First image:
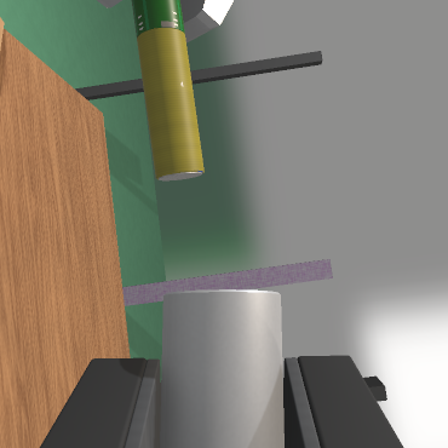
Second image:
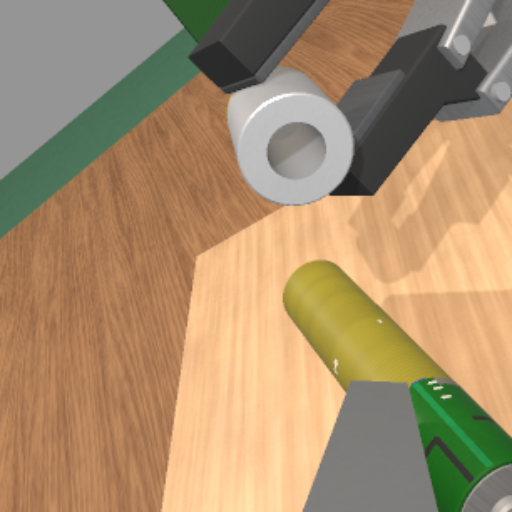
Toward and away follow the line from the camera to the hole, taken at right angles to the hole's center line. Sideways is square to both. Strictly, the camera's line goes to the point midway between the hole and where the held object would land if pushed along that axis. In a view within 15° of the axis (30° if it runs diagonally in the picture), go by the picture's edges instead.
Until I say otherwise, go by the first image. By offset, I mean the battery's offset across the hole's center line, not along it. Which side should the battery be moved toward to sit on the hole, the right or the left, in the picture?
right

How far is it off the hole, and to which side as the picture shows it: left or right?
8.5 mm to the left

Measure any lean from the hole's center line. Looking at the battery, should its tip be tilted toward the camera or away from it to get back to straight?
toward

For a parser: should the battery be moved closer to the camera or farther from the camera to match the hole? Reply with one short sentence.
It should be moved closer to the camera.

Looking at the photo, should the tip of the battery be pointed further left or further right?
It should be pointed further left.

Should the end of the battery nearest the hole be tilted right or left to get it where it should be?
left
